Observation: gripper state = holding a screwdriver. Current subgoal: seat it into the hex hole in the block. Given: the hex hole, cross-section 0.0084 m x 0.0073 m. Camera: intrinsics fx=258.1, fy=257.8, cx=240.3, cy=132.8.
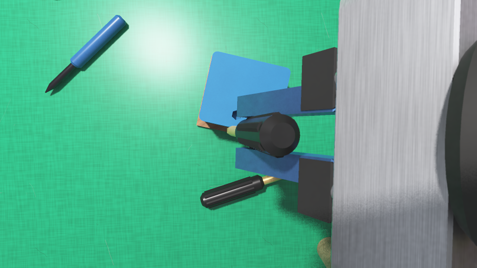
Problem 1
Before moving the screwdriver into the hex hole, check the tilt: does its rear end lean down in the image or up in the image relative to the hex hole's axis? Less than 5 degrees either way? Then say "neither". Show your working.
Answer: Tip at (231, 130)
50 mm back along its center line: (242, 131)
If it were straight, that would be at (232, 130)
The difference has a component of 0.9 px down in the image
At about 1.63 px/mm, that's 0.9 / 1.63 = 0.6 mm
Its rear end leans asin(0.6 / 50) = 1° that way, so its tip points up in the image
Final answer: neither
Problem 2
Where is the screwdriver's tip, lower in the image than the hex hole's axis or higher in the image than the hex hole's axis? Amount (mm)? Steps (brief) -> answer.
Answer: Tip at (231, 130), hex hole at (236, 114)
Gap along the axis ≈ 0.5 mm
Pushed straight in, it lands at (231, 130)
Its miss has a component of 15.9 px down in the image
Scale that way ≈ 1.24 px/mm
Offset = 15.9 / 1.24 = 12.8 mm
Final answer: 12.8 mm lower
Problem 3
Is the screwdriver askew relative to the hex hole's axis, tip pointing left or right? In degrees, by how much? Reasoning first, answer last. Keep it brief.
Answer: Tip at (231, 130)
50 mm back along its center line: (242, 131)
If it were straight, that would be at (232, 130)
The difference has a component of 10.2 px right
At about 1.63 px/mm, that's 10.2 / 1.63 = 6.3 mm
Its rear end leans asin(6.3 / 50) = 7° that way, so its tip points left
Final answer: 7 degrees left
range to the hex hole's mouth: 20.9 cm
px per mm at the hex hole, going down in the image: 1.2
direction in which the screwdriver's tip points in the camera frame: [-0.17, -0.02, 0.98]
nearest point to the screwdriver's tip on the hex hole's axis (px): (236, 114)
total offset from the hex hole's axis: 13.6 mm
